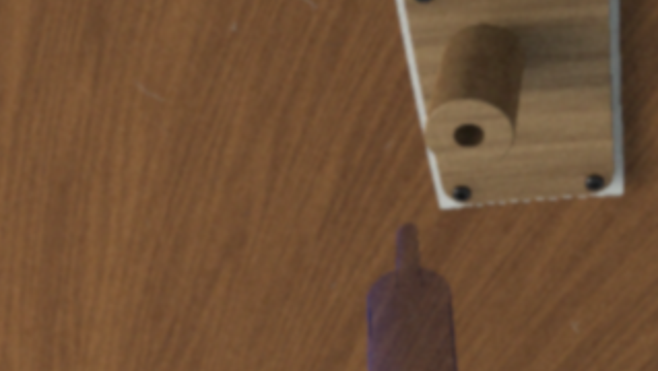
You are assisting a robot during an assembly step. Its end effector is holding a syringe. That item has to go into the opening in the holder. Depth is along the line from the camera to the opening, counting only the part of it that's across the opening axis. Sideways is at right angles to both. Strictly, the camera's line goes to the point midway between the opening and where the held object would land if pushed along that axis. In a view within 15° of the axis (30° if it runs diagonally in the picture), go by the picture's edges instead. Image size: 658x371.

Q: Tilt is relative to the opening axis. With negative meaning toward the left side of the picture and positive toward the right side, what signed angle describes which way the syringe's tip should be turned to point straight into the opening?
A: +8°

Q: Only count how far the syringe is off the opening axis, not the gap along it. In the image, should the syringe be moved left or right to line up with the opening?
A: Right
